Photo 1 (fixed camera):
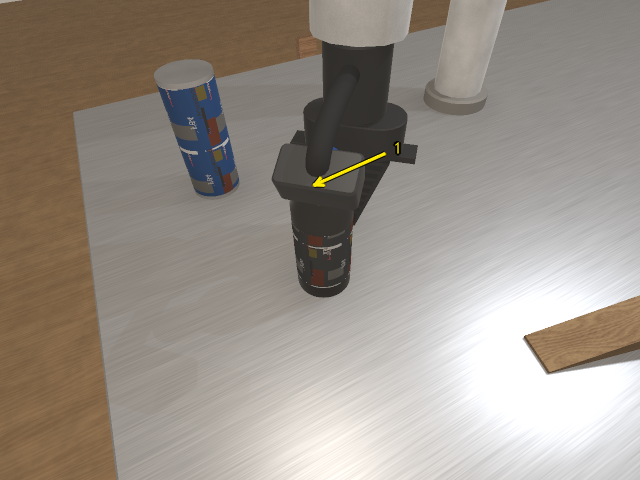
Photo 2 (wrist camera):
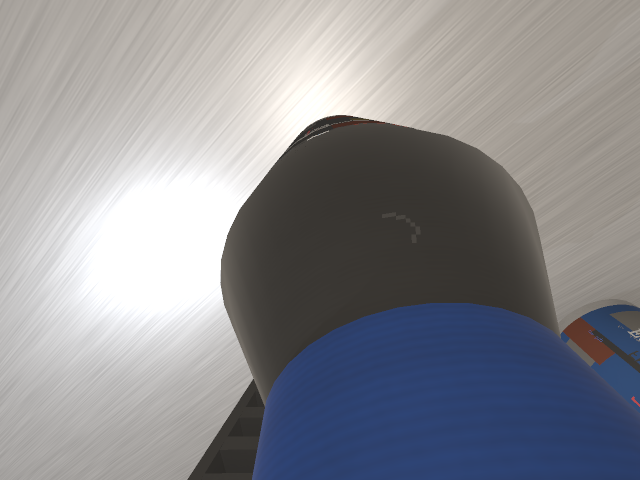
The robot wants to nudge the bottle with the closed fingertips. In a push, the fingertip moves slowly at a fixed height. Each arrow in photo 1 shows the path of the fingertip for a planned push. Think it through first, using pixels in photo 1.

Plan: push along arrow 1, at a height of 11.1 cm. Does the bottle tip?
Center of mass: [322, 234]
Path: [384, 153] to [314, 184]
The push is 11.1 cm up, and the edge of the base is 2.4 cm past the center of mass.
Tipping takes table friction over about 0.2, and most tables have more.
Answer: Yes.
